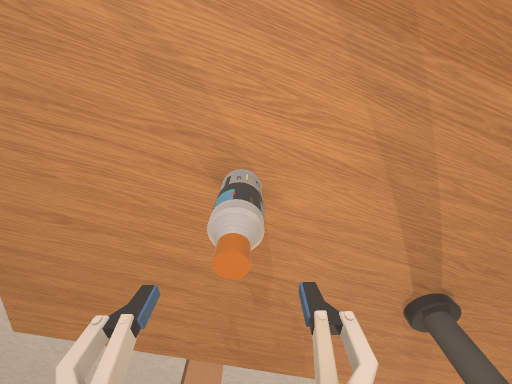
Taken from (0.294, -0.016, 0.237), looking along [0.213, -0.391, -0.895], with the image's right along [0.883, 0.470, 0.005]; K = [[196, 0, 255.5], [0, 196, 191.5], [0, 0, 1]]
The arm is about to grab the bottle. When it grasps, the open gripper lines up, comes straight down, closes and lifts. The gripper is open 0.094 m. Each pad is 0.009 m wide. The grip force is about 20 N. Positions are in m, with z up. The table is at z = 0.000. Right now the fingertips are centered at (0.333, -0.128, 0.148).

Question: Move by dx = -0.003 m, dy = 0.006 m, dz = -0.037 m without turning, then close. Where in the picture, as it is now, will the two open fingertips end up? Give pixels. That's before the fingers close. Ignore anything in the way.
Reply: (177, 243) and (291, 241)

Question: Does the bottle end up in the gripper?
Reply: Yes

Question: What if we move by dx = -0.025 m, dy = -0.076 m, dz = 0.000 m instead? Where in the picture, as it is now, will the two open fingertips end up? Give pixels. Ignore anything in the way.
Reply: (102, 336) and (219, 334)

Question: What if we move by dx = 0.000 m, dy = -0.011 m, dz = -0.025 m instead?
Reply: (169, 269) and (285, 267)
